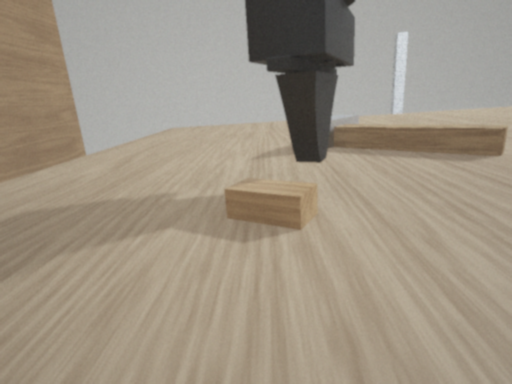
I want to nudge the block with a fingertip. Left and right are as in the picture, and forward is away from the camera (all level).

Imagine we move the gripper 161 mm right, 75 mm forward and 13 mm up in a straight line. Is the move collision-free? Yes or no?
Yes
